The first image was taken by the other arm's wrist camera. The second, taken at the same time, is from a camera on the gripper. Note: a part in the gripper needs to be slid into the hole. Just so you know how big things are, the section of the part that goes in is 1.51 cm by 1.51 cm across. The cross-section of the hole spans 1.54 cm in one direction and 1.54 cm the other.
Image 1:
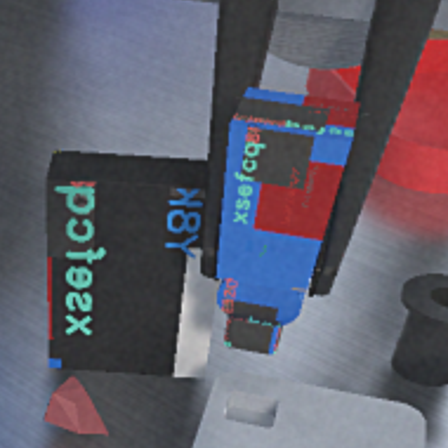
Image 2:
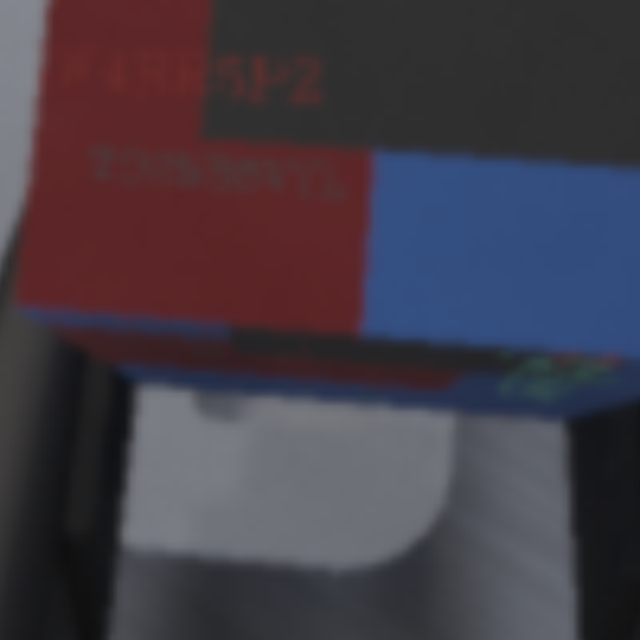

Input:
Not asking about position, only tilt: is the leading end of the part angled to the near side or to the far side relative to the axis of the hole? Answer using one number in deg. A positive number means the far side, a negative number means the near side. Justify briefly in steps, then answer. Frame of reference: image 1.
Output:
Leading end at (252, 337)
50 mm back along its center line: (288, 158)
If it were straight, that would be at (287, 158)
The difference has a component of 0.1 px to the far side
At about 1.65 px/mm, that's 0.1 / 1.65 = 0.1 mm
Its back end leans asin(0.1 / 50) = 0° that way
So: 0
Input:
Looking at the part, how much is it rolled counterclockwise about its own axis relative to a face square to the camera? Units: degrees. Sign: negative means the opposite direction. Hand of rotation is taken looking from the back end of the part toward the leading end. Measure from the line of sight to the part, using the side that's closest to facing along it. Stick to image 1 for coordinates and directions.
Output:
-3
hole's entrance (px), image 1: (251, 408)
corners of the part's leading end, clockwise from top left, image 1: (232, 320), (280, 329), (273, 356), (223, 346)
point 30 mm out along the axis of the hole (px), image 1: (269, 323)
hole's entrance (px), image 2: (292, 333)
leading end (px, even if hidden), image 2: (348, 284)
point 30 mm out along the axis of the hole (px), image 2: (293, 267)
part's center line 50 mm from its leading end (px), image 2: (383, 86)
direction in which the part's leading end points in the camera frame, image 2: [0.11, 0.19, 0.98]
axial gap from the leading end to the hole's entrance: 24.6 mm
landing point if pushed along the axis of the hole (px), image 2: (338, 336)
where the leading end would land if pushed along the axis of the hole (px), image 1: (239, 406)
